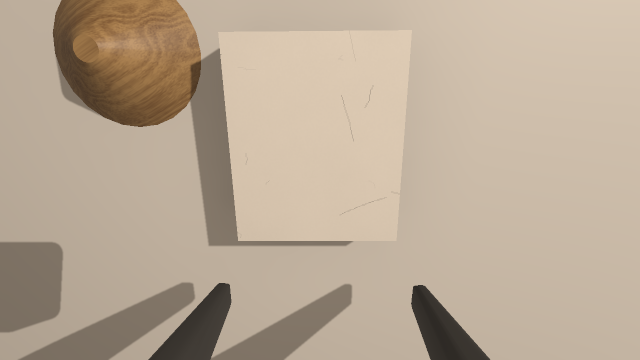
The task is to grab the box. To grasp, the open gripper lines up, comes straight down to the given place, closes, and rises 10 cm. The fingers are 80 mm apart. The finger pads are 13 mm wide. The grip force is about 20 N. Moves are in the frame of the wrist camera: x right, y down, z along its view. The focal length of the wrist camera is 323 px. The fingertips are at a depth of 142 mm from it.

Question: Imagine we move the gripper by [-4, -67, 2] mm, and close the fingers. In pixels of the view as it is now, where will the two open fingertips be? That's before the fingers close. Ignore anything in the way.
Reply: [222, 142] and [401, 144]

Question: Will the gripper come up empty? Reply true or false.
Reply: false

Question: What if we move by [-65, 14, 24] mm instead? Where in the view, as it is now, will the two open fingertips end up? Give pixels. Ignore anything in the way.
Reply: [116, 305] and [271, 306]

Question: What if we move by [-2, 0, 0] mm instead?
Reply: [225, 293] and [406, 295]

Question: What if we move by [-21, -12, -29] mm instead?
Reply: [147, 288] and [374, 290]
